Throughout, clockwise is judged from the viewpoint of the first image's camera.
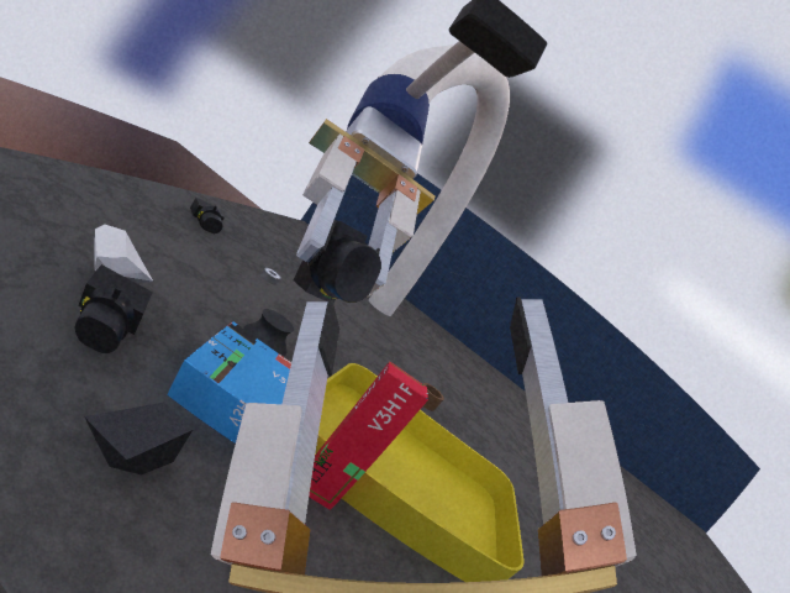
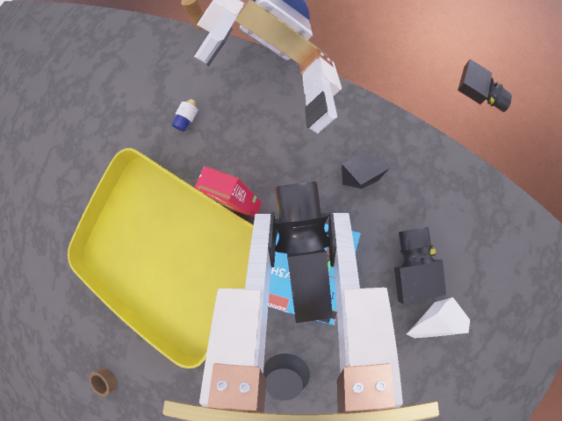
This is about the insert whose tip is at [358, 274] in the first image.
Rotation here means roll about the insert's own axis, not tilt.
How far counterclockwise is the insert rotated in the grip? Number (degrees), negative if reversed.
4
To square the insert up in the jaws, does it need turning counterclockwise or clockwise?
clockwise
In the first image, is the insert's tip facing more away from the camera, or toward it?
toward
